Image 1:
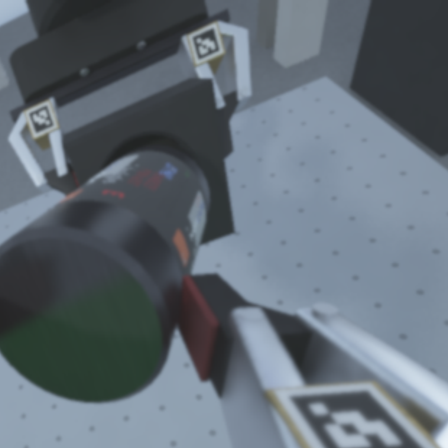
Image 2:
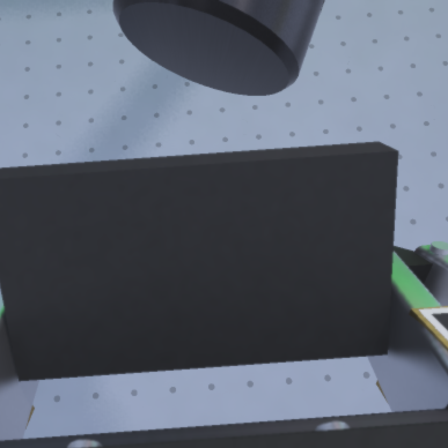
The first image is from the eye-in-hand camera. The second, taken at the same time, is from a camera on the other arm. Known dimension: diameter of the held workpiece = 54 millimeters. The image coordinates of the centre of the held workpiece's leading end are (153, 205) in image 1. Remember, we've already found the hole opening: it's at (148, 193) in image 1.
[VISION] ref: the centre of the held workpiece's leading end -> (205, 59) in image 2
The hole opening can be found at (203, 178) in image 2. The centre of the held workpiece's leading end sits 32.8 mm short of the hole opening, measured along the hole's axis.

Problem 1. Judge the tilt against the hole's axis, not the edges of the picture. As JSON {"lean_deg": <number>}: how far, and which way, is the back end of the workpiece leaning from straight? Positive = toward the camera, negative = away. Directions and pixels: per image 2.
{"lean_deg": 6}
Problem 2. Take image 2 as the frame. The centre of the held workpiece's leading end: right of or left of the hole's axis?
right
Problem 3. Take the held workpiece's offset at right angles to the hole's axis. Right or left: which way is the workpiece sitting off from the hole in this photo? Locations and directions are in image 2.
right
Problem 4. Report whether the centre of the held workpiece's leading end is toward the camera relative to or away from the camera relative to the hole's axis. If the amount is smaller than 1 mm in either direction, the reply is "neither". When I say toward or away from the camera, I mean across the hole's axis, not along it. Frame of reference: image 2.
toward
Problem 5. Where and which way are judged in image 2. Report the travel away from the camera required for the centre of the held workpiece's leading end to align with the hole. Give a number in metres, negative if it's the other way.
0.003
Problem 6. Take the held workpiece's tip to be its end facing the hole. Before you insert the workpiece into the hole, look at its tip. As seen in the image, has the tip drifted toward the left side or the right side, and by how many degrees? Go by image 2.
The left side, 21 degrees
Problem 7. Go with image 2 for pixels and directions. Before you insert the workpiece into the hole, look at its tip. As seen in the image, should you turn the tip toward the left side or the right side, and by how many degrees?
The right side, 21 degrees
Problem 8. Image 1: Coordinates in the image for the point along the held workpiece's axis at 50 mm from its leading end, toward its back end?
(129, 240)
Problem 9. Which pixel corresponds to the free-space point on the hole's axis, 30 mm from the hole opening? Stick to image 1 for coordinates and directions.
(159, 207)
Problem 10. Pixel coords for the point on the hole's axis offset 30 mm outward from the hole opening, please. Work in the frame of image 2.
(197, 75)
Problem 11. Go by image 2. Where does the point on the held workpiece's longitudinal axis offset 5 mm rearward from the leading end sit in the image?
(210, 40)
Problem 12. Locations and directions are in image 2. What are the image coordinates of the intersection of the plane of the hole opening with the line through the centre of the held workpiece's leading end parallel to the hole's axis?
(212, 176)
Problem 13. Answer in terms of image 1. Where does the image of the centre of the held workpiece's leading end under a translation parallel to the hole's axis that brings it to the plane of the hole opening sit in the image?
(142, 189)
